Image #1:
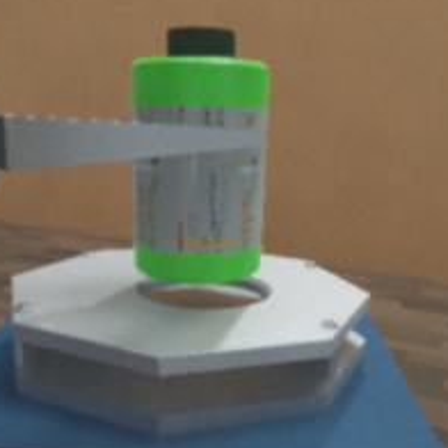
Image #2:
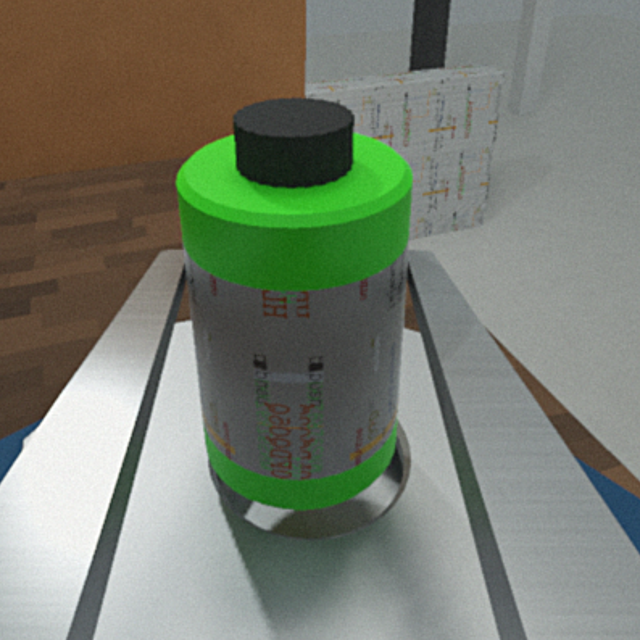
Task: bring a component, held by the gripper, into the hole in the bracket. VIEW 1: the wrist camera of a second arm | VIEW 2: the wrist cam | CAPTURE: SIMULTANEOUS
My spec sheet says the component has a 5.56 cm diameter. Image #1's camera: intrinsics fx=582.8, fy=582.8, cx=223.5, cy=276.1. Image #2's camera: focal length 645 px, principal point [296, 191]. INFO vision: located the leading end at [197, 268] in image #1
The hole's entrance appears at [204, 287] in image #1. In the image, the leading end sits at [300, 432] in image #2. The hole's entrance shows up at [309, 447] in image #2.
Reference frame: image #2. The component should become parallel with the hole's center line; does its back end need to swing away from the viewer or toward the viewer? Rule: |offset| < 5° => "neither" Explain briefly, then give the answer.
If it were straight, the component would be seen about 44° from end-on
It's seen about 44° from end-on
Its back end leans 44 - 44 = 0°
Final answer: neither
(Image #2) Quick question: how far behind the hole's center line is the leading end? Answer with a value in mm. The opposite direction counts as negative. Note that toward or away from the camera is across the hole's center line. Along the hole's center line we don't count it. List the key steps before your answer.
Image #2: leading end at [300, 432], hole at [309, 447]
Image #1: leading end at [197, 268], hole at [204, 287]
Let g be the gap along the axis, d the offset away from image #2's camera, and s the offset to the right in image #2
s ≈ -2.7 mm
In image #2 it looks 4.2 mm out along the axis: 0.68 g + 0.74 d + 0.01 s = 4.2
In image #1 it looks 8.3 mm out along the axis: 0.96 g + 0.2 d - 0.21 s = 8.3
Solving: g = 8.5 mm, d = -2.1 mm
Final answer: -2.1
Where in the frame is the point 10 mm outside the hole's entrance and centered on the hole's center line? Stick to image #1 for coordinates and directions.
[205, 265]
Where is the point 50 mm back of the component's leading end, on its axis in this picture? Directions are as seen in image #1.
[199, 153]
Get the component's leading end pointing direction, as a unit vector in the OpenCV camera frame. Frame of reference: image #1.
[-0.03, 0.97, 0.26]
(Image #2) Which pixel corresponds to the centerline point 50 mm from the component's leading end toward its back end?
[297, 289]
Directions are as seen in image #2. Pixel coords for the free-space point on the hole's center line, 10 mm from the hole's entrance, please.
[309, 423]
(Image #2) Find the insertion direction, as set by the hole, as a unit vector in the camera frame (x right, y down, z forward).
[0.00, 0.90, 0.43]
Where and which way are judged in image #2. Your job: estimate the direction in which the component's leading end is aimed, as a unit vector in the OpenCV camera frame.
[0.02, 0.90, 0.43]
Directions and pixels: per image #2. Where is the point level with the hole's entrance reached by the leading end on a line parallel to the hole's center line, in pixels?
[300, 453]
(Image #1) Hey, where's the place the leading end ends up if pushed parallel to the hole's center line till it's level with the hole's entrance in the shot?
[197, 286]
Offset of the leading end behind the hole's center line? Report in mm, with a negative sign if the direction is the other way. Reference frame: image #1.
+0.5
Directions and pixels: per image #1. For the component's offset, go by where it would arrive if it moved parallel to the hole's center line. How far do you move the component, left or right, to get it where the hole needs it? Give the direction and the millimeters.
3.4 mm right
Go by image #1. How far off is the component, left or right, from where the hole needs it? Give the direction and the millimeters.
3.4 mm left
